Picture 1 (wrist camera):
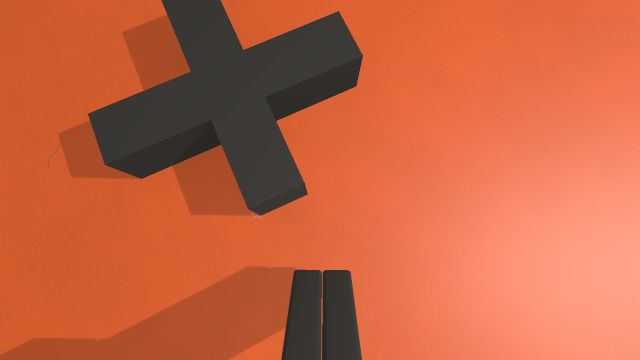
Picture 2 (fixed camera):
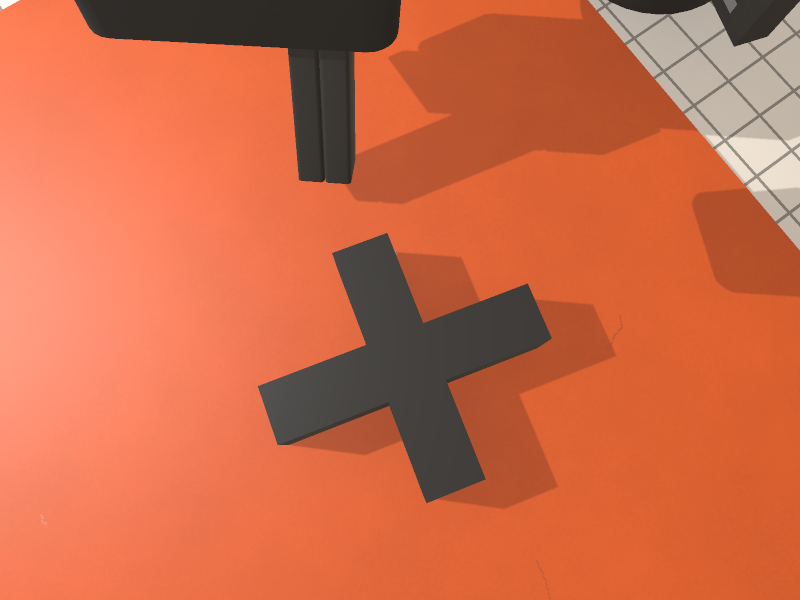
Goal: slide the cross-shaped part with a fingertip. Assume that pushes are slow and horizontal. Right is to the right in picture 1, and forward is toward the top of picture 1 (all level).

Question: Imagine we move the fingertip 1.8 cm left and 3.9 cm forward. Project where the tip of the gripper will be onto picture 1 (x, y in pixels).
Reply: [265, 164]

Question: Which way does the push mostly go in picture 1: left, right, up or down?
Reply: up

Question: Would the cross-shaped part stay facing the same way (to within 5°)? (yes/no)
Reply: yes

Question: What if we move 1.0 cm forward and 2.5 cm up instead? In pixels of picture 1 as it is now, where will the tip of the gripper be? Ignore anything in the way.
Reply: [321, 259]
